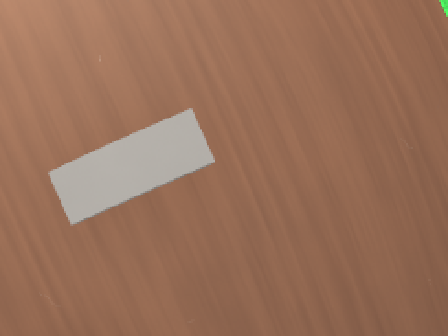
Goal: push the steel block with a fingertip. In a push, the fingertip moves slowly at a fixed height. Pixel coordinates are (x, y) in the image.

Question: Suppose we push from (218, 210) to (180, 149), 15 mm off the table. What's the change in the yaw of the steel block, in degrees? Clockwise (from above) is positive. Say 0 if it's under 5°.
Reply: -23
